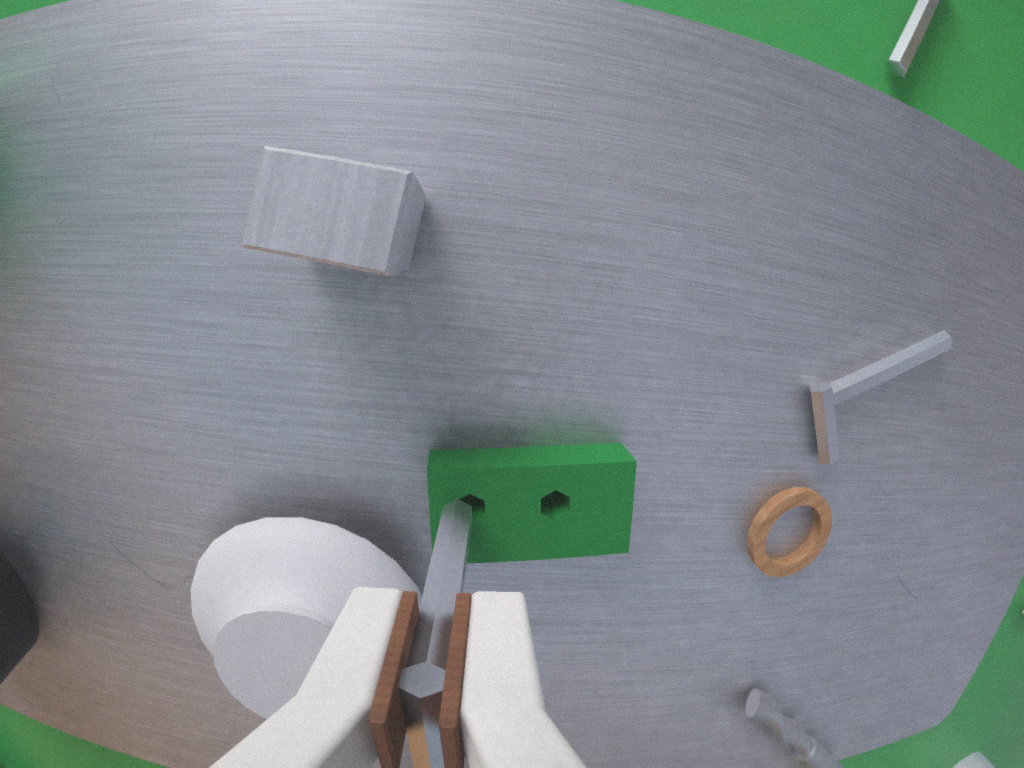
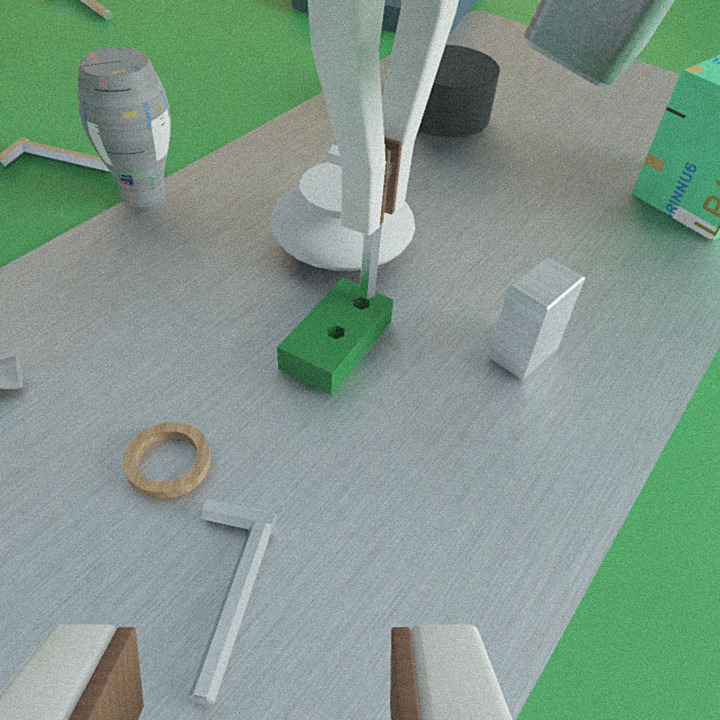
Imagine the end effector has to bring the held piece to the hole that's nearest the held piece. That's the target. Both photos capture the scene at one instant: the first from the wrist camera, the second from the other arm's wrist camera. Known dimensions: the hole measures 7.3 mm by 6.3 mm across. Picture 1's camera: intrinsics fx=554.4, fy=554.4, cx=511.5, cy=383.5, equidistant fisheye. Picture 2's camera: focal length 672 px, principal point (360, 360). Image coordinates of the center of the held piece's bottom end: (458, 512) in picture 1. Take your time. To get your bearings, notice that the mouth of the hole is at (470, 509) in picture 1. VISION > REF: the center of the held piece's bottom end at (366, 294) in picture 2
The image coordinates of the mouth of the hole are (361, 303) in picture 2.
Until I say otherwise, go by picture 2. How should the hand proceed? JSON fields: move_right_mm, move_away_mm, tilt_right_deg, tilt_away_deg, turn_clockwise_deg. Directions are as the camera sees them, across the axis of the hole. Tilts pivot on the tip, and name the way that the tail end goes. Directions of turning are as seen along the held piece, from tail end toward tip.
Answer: {"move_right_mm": -1.8, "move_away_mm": -1.9, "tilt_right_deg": -1, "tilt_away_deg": -6, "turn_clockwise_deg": 0}
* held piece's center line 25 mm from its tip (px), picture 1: (445, 582)
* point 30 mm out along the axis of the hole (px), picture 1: (475, 588)
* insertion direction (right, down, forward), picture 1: [-0.10, -0.23, 0.97]
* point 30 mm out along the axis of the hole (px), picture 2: (365, 240)
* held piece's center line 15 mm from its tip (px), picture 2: (369, 261)
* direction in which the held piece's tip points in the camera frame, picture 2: [-0.07, 0.74, 0.67]
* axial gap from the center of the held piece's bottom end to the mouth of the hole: 3 mm
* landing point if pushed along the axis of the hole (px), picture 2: (366, 300)
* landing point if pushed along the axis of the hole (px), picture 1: (458, 506)
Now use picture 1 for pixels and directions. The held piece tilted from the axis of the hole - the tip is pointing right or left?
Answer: right
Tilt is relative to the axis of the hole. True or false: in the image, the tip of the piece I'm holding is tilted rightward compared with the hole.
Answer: True
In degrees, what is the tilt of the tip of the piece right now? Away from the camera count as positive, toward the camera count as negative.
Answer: -2.0°
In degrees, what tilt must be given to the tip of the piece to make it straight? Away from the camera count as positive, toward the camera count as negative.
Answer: +2.0°
